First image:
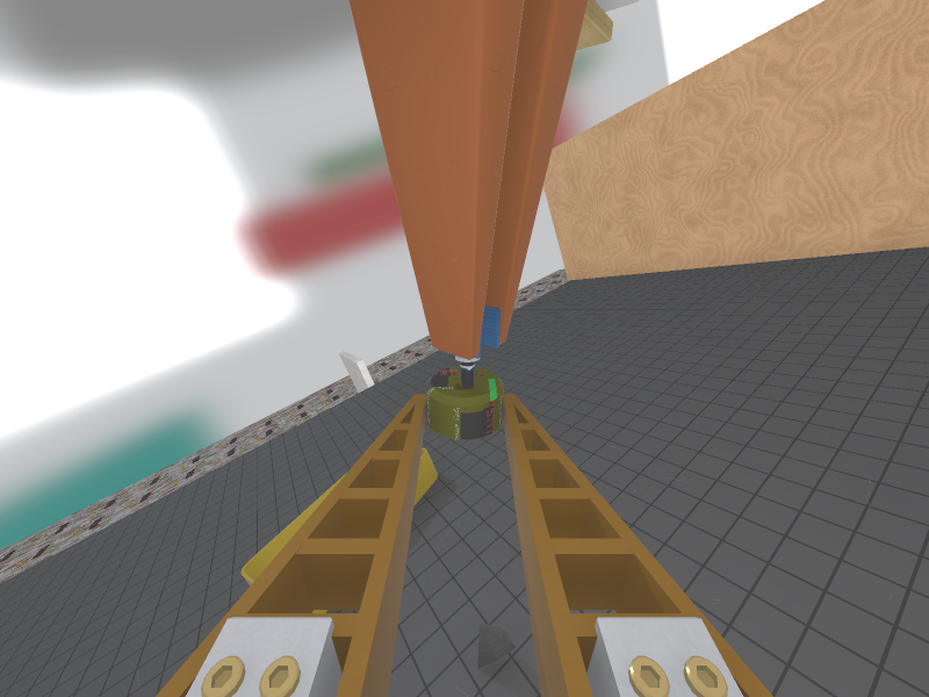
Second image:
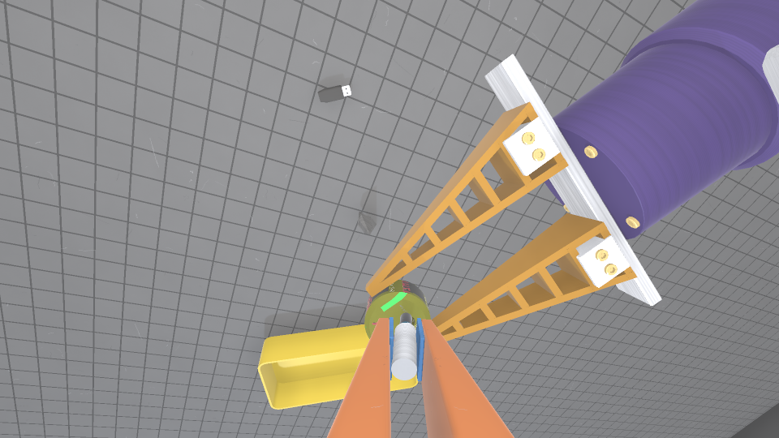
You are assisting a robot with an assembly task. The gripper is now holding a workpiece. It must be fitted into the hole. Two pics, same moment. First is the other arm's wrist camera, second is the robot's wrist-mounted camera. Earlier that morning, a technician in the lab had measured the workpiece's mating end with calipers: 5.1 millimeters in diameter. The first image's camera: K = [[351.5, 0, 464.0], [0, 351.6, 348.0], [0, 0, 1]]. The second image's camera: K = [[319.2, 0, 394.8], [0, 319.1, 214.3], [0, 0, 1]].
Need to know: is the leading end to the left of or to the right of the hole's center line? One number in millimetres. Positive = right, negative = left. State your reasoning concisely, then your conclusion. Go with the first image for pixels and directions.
Leading end at (467, 386), hole at (460, 386)
Gap along the axis ≈ 0.3 mm
Pushed straight in, it lands at (467, 386)
Its miss has a component of 6.8 px right
Scale that way ≈ 2.78 px/mm
Offset = 6.8 / 2.78 = 2.4 mm
Final answer: +2.4
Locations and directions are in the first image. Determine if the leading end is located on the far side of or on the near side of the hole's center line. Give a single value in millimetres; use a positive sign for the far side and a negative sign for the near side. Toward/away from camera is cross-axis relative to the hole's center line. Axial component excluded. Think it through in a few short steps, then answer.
The first image: leading end at (467, 386), hole at (460, 386)
The second image: leading end at (406, 317), hole at (408, 321)
Let g be the gap along the axis, d the offset away from the first image's camera, and s the offset to the right in the first image
s ≈ 2.4 mm
In the first image it looks 0.2 mm out along the axis: 0.88 g + 0.48 d - 0.01 s = 0.2
In the second image it looks -1.0 mm across the axis (right is positive): -0.87 d - 0.49 s = -1.0
Solving: g = 0.4 mm, d = -0.2 mm
Final answer: -0.2
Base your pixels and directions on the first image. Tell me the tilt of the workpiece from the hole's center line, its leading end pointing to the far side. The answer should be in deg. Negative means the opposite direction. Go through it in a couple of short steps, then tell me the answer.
If it were straight, the workpiece would be seen about 61° from end-on
It's seen about 67° from end-on
Its rear end leans 67 - 61 = 6° to the far side, so its leading end points to the near side
Final answer: -6
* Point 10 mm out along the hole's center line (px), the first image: (460, 361)
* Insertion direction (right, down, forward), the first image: [0.00, 0.92, 0.38]
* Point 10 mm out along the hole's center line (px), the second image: (410, 334)
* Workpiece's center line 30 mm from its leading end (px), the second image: (404, 366)
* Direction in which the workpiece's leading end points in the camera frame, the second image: [0.06, -0.24, 0.97]
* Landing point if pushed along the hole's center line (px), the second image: (406, 317)
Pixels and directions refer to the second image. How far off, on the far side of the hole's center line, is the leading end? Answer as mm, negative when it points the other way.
-2.2
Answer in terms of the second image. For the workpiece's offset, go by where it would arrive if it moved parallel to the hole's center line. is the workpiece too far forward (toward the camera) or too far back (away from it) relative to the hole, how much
too far forward, 2.2 mm
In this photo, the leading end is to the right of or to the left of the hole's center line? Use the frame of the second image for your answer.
Left
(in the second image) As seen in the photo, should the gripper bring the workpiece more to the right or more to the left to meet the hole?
It should bring it more to the right.
